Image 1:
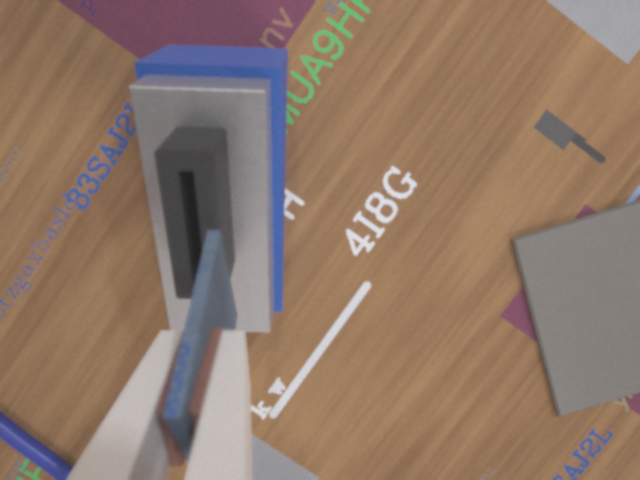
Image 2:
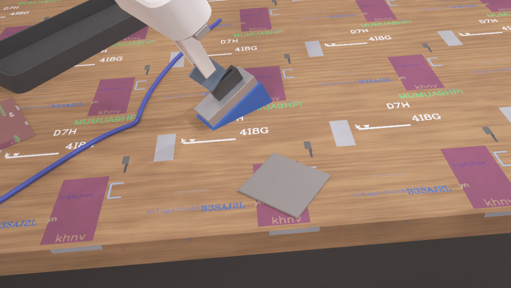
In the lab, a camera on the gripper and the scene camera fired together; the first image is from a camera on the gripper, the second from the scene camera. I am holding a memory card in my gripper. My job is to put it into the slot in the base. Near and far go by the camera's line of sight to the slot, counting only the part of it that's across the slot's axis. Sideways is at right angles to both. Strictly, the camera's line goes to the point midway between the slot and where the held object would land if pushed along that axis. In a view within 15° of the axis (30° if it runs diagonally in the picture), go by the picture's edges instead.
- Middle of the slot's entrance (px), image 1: [193, 231]
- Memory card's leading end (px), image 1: [224, 275]
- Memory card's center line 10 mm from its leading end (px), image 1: [216, 320]
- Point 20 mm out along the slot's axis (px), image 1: [163, 295]
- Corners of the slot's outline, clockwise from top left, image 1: [178, 170], [193, 171], [205, 284], [192, 284]
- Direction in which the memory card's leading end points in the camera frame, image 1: [0.00, -0.71, 0.70]
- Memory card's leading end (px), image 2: [218, 81]
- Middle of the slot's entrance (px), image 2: [222, 78]
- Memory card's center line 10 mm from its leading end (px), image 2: [212, 76]
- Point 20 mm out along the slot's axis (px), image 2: [212, 64]
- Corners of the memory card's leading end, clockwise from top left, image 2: [225, 69], [227, 70], [212, 92], [210, 91]
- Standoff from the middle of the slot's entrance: 6 mm
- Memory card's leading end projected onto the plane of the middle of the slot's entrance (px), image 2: [221, 85]
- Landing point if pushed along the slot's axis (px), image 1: [229, 257]

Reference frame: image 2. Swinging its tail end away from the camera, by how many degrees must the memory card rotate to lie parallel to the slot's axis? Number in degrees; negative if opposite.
4

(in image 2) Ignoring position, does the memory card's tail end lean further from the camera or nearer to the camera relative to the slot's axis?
Nearer

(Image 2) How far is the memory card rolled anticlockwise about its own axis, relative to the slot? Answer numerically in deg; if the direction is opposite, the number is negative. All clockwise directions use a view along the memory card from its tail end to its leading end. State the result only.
2

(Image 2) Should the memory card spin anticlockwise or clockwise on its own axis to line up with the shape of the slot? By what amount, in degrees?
Clockwise, 2°

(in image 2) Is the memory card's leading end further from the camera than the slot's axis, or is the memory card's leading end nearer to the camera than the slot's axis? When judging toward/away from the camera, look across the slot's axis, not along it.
Nearer

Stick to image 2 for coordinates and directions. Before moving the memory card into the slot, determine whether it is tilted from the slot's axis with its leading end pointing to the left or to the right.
Right

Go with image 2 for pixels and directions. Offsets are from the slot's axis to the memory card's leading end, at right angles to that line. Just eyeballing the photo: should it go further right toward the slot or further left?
It should go further right.

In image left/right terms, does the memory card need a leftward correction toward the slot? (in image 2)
No
